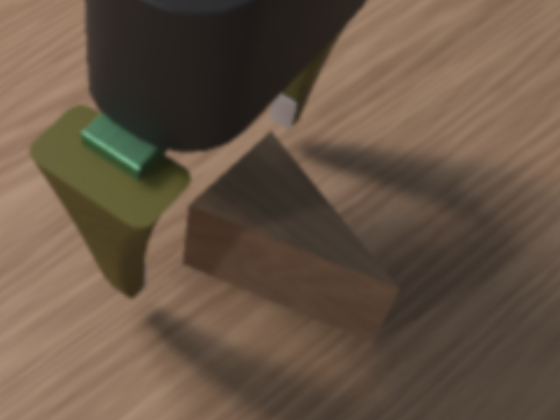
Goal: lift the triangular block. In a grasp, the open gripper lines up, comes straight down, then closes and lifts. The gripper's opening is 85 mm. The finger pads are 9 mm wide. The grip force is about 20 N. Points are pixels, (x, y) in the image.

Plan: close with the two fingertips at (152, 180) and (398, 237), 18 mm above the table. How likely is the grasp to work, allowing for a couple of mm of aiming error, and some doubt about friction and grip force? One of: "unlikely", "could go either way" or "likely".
could go either way
